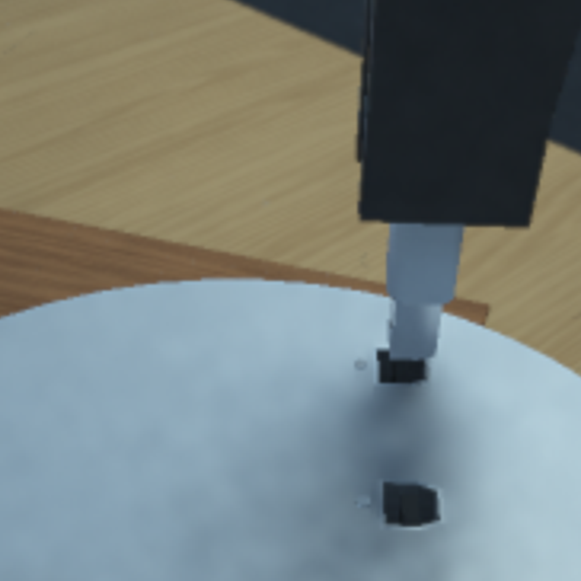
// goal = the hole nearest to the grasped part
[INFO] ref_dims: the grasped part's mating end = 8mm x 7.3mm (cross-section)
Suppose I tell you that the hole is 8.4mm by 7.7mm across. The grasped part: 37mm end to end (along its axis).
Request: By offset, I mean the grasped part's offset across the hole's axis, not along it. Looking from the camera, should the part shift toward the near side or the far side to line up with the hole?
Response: Near side
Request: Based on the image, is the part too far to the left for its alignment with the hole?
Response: No
